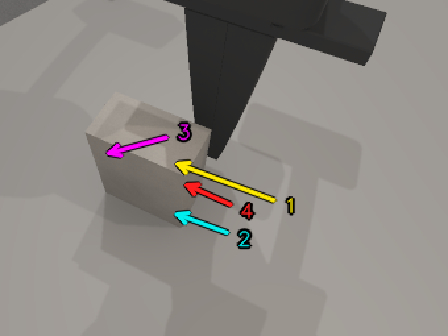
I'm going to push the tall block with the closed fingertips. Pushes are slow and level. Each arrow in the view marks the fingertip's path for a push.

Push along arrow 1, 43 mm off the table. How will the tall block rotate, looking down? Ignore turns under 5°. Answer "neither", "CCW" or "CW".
neither
